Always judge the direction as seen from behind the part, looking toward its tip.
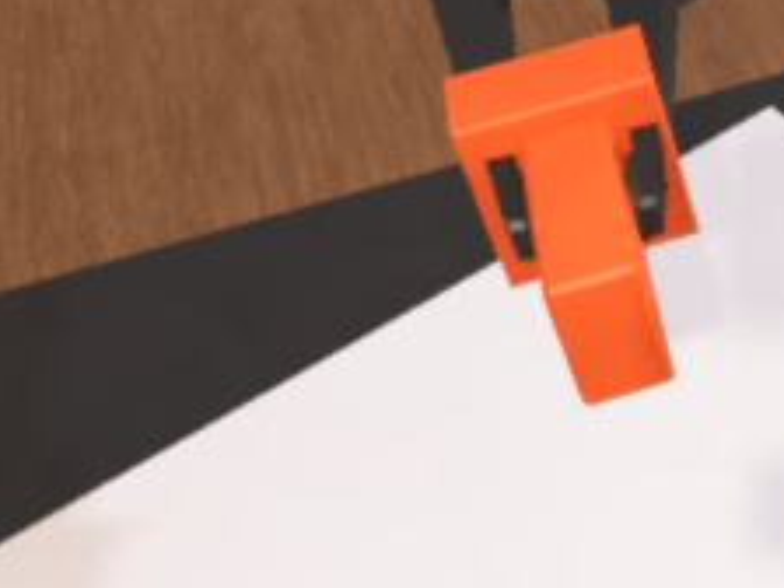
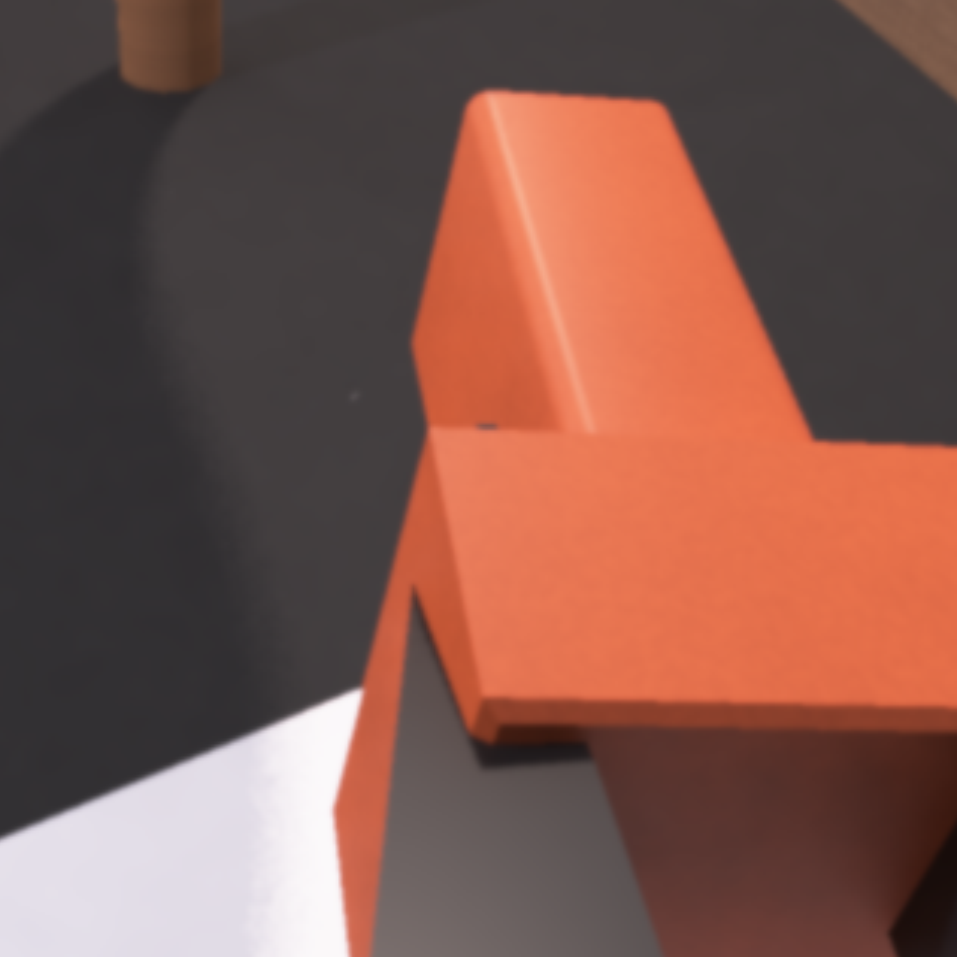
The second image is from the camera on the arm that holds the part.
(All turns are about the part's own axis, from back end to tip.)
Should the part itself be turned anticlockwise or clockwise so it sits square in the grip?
anticlockwise

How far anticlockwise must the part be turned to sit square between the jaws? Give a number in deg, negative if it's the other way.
6
